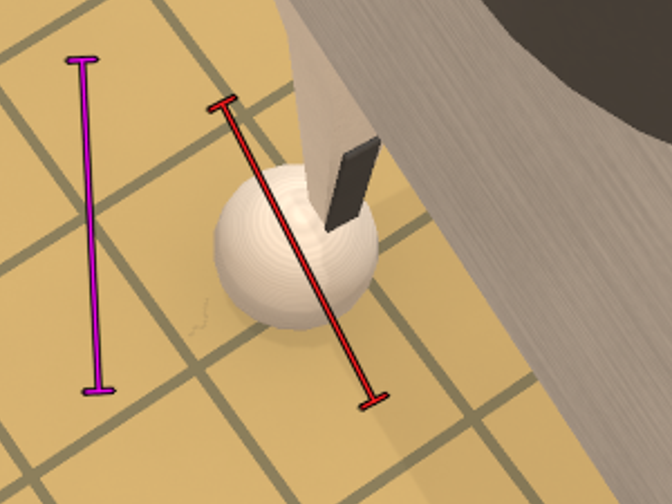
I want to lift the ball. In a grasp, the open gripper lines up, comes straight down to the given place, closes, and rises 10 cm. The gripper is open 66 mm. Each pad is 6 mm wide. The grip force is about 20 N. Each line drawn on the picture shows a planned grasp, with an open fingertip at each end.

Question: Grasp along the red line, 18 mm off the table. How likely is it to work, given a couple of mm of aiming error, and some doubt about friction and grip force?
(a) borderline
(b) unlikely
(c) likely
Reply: c
